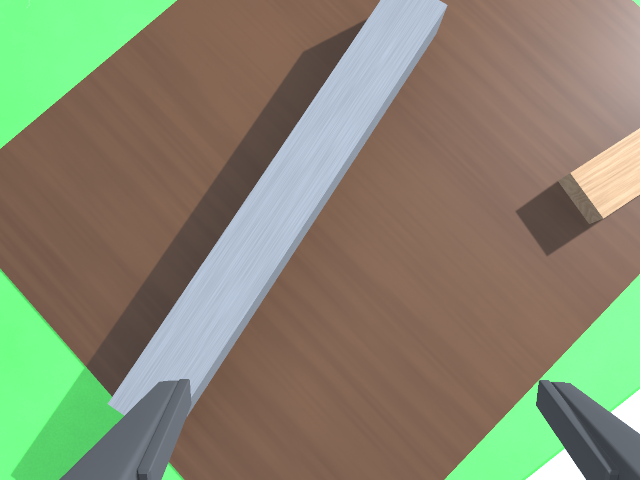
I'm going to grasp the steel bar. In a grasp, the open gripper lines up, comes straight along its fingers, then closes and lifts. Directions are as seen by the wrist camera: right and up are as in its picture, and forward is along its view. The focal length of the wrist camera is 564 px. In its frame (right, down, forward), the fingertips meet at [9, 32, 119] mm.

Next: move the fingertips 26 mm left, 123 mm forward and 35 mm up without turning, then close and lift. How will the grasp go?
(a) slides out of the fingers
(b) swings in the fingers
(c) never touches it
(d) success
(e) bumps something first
c

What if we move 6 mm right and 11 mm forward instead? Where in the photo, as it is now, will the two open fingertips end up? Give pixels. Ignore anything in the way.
[229, 378] and [544, 378]

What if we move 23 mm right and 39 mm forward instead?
[306, 353] and [566, 354]

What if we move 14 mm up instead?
[190, 323] and [536, 324]

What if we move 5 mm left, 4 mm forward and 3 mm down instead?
[171, 399] and [505, 400]

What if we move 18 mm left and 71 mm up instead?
[107, 55] and [452, 57]

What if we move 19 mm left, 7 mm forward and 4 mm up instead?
[114, 366] and [441, 367]

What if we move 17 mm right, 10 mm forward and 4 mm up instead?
[274, 362] and [592, 363]
